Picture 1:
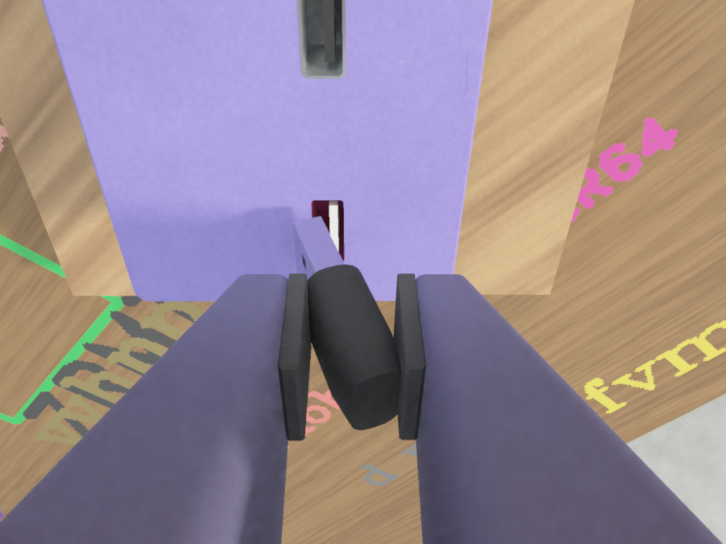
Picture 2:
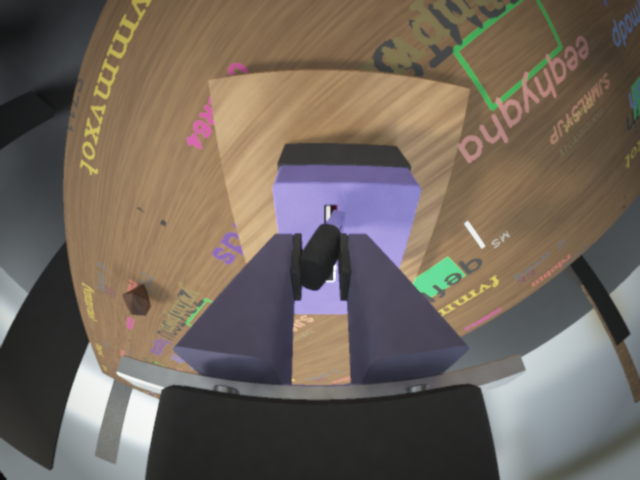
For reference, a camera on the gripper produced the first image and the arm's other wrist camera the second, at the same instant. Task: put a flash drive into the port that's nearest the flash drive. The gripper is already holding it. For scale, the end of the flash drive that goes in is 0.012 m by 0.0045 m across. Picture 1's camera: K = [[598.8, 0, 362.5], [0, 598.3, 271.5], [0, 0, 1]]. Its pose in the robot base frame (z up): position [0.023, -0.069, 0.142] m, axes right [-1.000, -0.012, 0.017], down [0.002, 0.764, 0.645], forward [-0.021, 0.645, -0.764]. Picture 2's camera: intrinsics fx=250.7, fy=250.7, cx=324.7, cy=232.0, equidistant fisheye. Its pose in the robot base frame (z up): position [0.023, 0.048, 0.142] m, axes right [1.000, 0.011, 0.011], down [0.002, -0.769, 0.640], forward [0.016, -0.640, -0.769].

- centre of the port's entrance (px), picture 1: (328, 232)
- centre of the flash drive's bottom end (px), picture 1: (308, 246)
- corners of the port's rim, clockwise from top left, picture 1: (310, 200), (343, 200), (344, 262), (314, 262)
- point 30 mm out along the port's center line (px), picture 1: (321, 373)
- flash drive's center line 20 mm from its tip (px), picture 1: (350, 341)
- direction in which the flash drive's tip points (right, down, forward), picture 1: [-0.35, -0.68, 0.65]
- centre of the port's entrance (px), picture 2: (330, 217)
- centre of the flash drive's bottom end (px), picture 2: (338, 224)
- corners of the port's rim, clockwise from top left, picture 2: (324, 204), (337, 204), (336, 230), (323, 230)
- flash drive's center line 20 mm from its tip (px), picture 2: (321, 255)
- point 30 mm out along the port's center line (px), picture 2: (333, 276)
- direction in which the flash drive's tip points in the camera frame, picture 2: [0.32, -0.53, 0.79]
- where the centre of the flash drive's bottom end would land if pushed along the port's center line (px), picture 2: (338, 218)
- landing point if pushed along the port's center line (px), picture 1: (309, 232)
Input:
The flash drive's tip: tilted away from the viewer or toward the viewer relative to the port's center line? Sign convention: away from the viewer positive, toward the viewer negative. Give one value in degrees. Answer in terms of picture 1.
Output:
-4
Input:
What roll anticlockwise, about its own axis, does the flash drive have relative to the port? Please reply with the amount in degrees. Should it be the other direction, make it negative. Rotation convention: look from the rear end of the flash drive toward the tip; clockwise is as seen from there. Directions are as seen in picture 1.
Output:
0
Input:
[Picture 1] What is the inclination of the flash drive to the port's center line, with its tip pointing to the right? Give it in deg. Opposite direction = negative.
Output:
-20
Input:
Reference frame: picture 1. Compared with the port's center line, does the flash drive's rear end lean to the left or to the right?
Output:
right
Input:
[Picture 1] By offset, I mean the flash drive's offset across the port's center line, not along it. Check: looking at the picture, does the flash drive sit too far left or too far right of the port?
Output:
Too far left
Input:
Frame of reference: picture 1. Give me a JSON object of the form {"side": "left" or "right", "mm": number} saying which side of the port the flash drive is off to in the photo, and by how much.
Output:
{"side": "left", "mm": 3.1}
